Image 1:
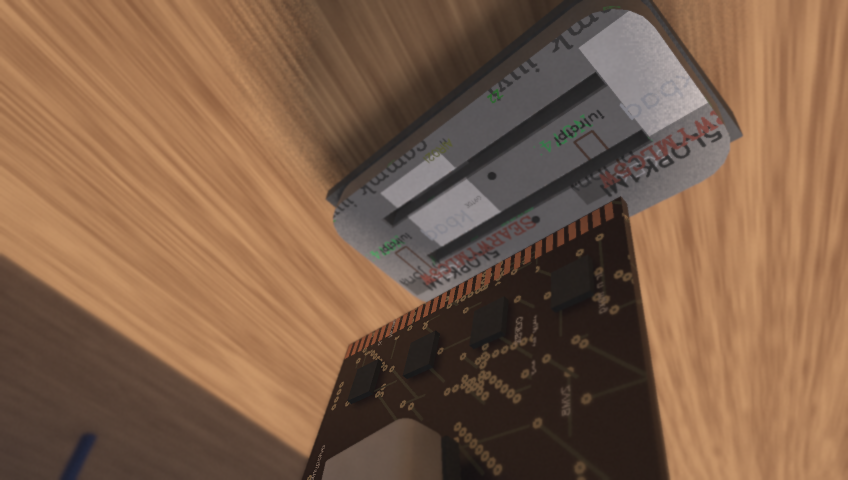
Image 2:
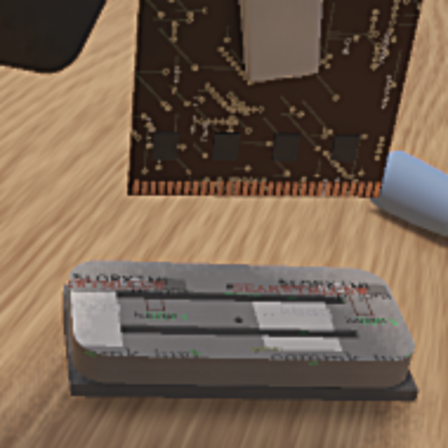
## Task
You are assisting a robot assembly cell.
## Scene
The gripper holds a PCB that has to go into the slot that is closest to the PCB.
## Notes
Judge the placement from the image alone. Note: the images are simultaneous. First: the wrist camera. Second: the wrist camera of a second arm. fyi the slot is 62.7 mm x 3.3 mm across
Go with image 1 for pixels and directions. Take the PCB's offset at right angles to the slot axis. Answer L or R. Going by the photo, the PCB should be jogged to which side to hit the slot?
L
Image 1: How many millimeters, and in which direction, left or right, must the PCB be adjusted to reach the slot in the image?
2 mm, left
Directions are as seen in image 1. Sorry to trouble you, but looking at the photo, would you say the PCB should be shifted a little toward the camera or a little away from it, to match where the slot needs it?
away
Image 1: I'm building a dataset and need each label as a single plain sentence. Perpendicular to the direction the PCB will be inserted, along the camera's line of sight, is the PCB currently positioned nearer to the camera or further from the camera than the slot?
It is positioned nearer to the camera.
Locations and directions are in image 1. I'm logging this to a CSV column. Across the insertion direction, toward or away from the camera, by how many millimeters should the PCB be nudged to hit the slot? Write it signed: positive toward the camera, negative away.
-2
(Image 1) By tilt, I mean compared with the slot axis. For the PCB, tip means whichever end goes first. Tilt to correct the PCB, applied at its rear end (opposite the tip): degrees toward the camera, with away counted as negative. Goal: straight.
-2°
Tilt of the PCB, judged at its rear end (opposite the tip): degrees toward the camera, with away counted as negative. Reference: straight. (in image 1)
2°
